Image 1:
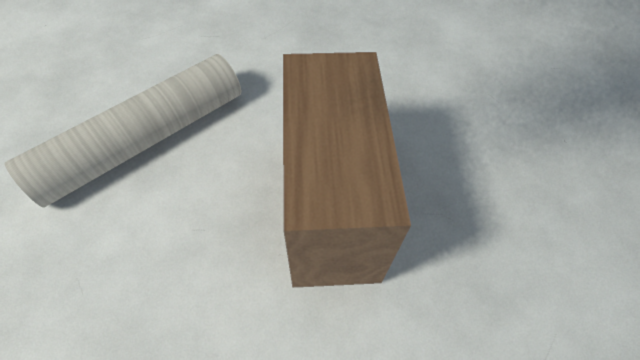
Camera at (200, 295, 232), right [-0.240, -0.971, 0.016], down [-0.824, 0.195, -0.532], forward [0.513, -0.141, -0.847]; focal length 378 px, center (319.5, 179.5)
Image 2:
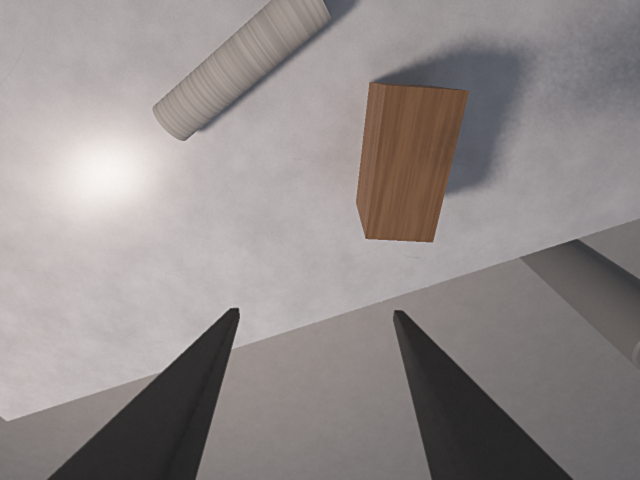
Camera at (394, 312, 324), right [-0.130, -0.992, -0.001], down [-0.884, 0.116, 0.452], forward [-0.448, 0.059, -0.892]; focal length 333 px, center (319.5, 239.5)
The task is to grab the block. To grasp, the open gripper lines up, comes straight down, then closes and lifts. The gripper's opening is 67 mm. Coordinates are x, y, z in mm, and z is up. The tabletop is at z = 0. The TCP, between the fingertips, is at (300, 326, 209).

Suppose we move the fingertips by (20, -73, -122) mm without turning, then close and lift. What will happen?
The fingers miss it, and close on air.

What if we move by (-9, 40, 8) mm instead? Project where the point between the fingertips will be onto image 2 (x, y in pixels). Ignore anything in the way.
(227, 350)

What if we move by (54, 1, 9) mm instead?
(292, 206)
